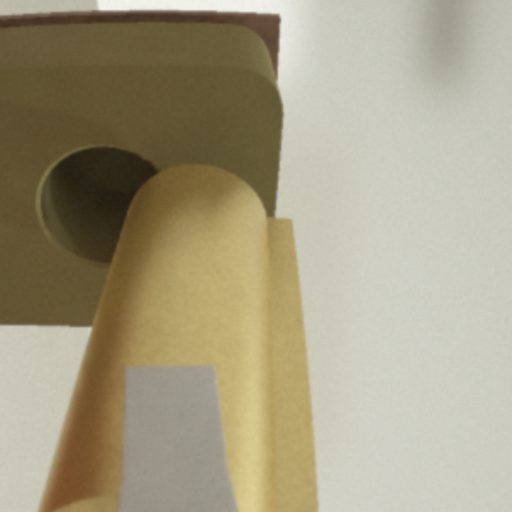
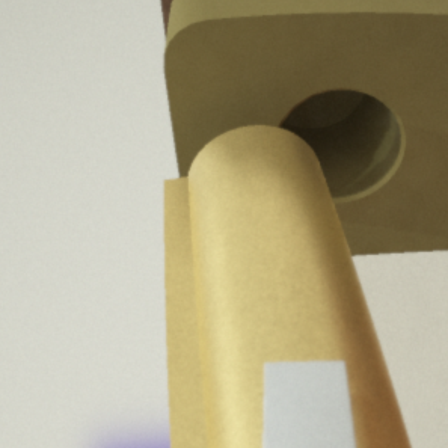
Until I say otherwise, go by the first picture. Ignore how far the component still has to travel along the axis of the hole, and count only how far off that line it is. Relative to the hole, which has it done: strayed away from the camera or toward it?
toward

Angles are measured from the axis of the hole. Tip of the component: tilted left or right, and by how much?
Right by 2°

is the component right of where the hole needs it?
yes

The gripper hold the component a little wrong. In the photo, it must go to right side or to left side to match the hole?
Left side
